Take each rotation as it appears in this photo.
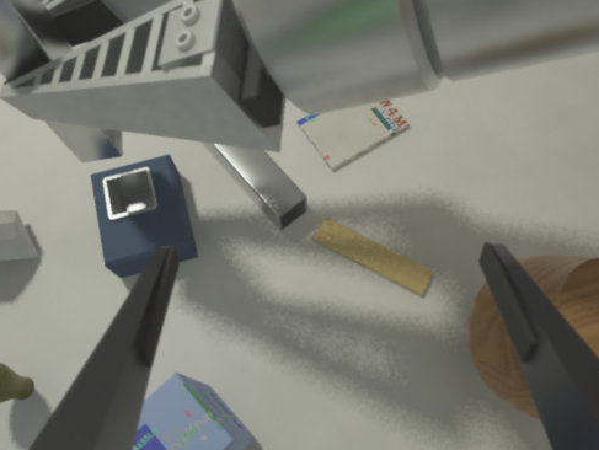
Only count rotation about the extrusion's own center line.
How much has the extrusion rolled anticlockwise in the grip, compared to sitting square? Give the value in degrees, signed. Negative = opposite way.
13
